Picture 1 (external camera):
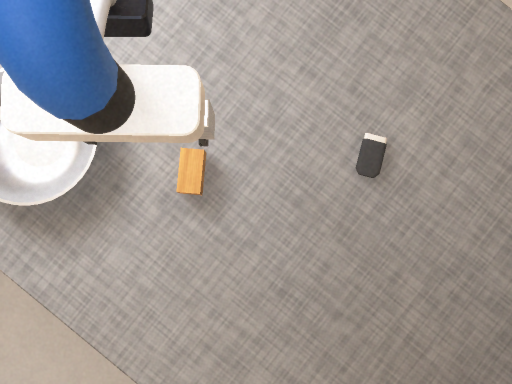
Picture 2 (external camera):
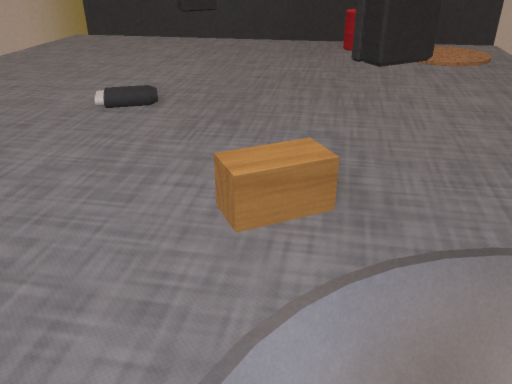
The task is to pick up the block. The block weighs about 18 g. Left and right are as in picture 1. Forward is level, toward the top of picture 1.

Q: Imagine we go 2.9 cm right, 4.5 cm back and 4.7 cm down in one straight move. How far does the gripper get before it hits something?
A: All the way
